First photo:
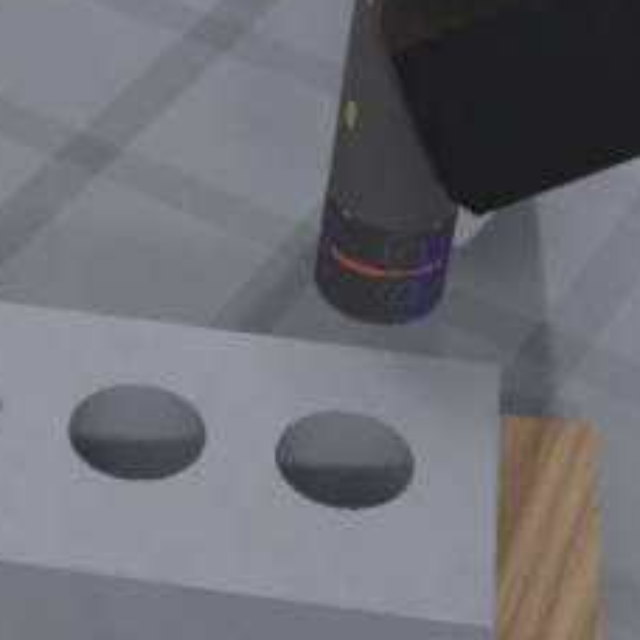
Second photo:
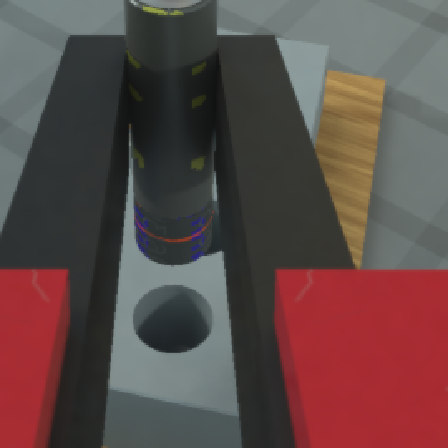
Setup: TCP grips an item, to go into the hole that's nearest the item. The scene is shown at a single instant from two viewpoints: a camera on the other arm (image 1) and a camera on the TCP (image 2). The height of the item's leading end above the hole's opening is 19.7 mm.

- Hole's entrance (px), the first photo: [344, 459]
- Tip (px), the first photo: [378, 285]
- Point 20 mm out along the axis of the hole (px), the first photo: [372, 283]
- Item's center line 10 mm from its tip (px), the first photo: [394, 189]
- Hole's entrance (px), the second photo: [173, 318]
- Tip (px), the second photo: [173, 236]
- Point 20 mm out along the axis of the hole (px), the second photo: [173, 232]
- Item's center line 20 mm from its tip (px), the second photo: [172, 134]
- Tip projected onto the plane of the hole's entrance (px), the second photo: [173, 321]
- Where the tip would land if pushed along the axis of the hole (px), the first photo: [350, 458]
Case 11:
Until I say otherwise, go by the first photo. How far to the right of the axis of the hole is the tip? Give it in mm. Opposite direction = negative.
0
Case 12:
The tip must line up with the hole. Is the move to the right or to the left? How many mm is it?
0 mm
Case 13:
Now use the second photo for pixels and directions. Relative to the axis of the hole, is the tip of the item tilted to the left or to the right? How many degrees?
0°
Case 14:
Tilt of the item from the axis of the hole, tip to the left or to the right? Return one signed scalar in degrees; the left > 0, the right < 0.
0
